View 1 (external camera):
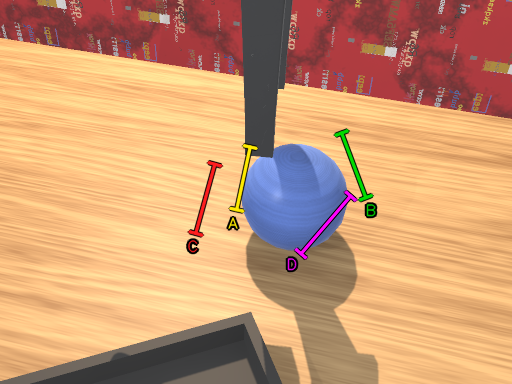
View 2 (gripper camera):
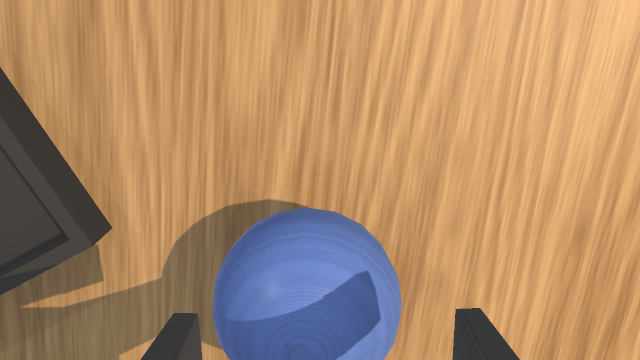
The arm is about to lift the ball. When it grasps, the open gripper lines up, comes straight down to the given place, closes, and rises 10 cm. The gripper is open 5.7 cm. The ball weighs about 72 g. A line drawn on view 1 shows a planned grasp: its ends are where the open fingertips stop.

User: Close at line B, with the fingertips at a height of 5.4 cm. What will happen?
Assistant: The fingers miss it, and close on air.
